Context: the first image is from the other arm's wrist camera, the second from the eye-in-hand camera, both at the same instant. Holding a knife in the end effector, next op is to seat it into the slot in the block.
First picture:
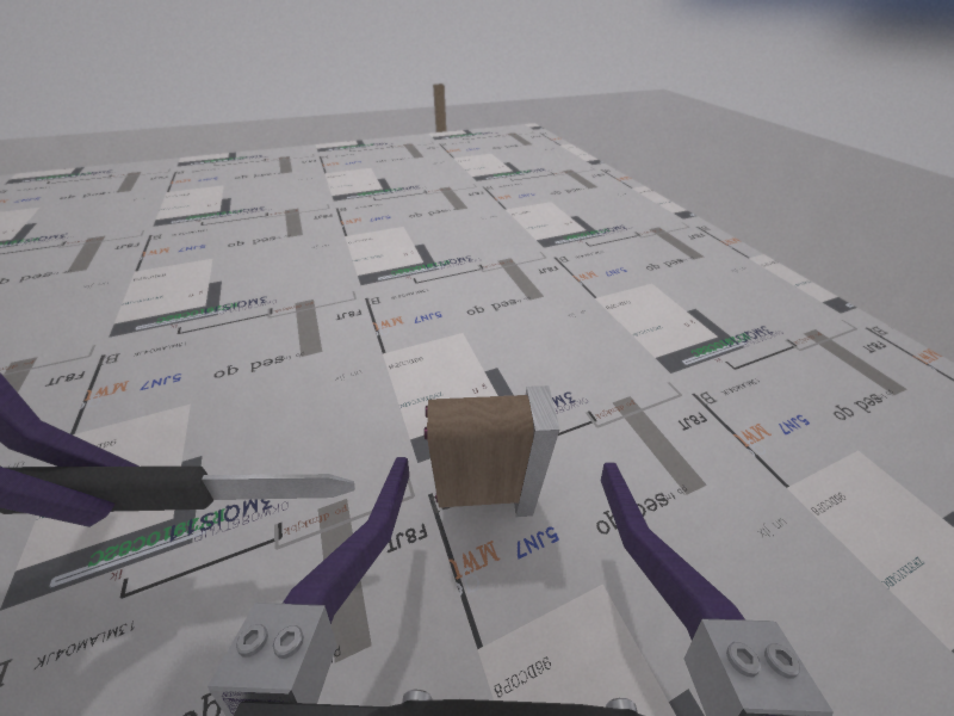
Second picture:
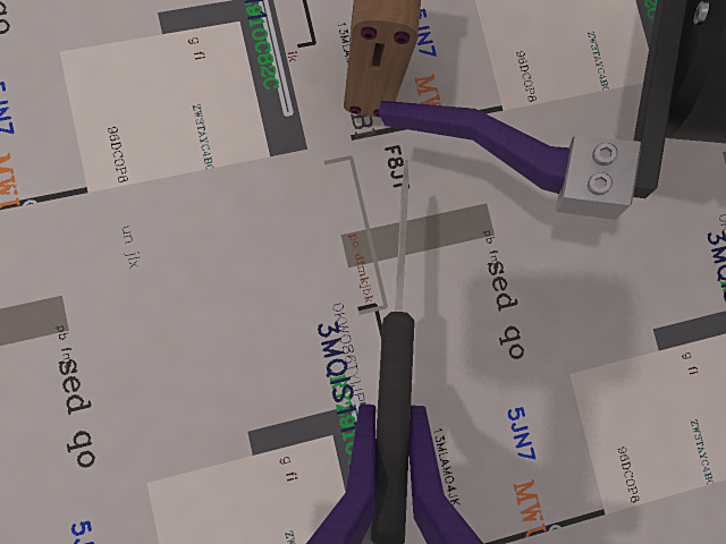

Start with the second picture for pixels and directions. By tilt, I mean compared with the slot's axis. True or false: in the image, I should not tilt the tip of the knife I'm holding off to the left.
True
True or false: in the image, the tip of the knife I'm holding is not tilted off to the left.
False
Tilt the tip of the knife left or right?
Right
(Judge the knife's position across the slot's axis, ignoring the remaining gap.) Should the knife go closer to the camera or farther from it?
Closer
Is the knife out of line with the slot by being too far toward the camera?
No
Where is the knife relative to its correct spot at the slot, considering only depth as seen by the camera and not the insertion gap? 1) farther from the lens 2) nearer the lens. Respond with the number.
1
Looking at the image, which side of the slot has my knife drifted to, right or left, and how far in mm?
Right, 11.5 mm
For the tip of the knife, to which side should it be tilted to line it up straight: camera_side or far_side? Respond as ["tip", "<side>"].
["tip", "camera_side"]
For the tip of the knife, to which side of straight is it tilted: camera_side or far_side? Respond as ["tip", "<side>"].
["tip", "far_side"]
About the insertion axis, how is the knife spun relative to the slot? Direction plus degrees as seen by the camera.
CCW 7°
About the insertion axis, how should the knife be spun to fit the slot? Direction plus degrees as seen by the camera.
CW 7°
